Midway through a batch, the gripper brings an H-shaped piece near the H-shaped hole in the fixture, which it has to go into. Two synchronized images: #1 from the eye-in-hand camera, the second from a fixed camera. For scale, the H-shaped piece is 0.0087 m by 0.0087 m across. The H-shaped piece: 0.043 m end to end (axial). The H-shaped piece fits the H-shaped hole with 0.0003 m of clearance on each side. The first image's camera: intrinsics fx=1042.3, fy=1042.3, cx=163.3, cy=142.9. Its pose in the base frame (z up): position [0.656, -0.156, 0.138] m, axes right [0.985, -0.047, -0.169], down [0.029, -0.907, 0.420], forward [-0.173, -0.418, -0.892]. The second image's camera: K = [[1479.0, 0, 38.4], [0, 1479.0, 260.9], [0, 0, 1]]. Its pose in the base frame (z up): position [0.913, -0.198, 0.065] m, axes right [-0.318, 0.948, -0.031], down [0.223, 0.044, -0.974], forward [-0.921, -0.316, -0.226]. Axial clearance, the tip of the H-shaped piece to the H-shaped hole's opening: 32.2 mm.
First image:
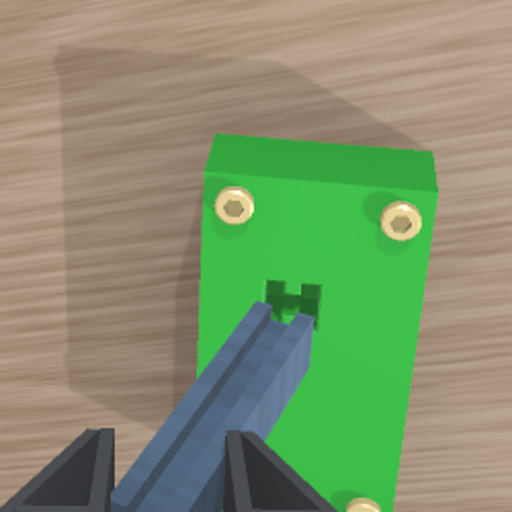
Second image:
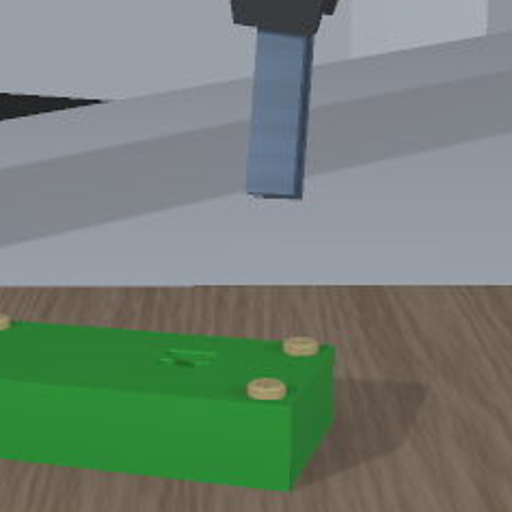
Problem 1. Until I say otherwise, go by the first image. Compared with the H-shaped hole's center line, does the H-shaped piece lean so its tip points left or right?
right

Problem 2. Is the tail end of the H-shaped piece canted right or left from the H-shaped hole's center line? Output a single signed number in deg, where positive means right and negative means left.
-17

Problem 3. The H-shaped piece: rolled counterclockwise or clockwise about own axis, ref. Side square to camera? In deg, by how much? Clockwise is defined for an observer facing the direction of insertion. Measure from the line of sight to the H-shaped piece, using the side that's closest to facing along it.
24° counterclockwise

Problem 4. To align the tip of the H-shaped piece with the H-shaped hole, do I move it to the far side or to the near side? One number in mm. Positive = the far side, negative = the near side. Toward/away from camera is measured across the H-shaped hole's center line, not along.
16.8

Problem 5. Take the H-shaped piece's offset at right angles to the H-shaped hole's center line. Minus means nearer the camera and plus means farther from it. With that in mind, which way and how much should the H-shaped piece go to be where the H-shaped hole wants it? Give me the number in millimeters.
+16.8 mm

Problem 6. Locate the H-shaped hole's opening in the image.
(290, 306)

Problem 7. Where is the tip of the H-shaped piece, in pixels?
(282, 334)

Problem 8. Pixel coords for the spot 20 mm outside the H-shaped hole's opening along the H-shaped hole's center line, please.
(283, 376)

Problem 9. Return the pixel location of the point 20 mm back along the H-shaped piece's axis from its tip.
(227, 416)

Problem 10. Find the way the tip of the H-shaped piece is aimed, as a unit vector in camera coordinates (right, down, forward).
[0.45, -0.38, 0.81]

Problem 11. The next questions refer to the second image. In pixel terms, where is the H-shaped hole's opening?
(186, 358)

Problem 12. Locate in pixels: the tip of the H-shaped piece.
(274, 196)

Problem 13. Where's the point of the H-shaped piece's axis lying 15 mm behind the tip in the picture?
(280, 114)

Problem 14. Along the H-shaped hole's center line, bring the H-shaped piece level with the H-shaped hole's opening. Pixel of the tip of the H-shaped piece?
(273, 365)

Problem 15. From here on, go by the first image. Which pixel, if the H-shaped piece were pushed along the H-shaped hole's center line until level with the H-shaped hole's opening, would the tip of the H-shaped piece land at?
(295, 223)
